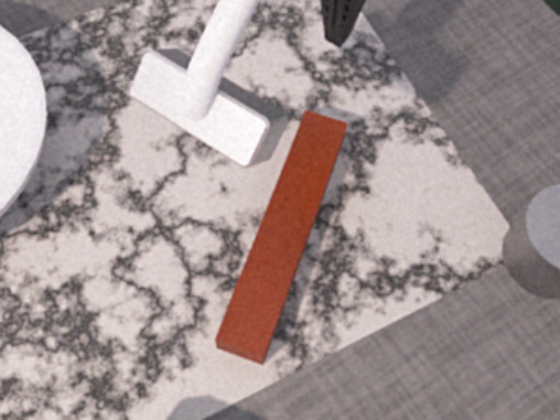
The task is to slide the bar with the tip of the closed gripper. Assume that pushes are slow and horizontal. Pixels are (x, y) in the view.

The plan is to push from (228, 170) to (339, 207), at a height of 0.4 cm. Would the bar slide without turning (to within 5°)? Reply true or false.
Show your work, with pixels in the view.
In the view, it goes mostly right.
The center of mass is at (285, 230).
The push's line passes above the center of mass.
Pushing right, above the center of mass, turns it clockwise.
Answer: false
